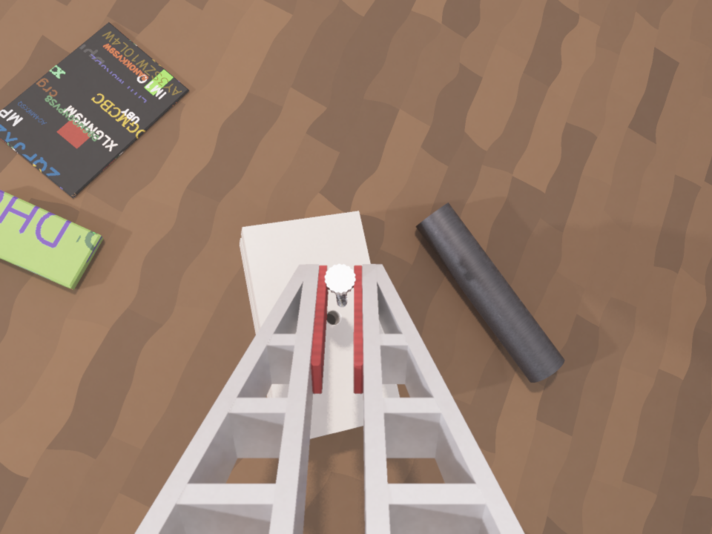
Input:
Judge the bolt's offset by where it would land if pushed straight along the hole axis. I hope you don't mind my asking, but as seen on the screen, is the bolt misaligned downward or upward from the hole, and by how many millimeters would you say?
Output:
Upward, 3 mm
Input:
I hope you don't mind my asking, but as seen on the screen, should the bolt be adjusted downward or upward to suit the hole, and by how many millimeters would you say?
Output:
Downward, 3 mm
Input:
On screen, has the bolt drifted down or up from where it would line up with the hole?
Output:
Up
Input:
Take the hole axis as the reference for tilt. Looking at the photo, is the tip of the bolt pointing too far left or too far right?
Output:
It's pointing too far right.
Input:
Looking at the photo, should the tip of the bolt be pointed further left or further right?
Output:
It should be pointed further left.
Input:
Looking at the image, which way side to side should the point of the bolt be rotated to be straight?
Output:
Left
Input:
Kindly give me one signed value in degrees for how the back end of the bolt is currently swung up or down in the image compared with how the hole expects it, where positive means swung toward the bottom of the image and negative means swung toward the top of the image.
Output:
-8°
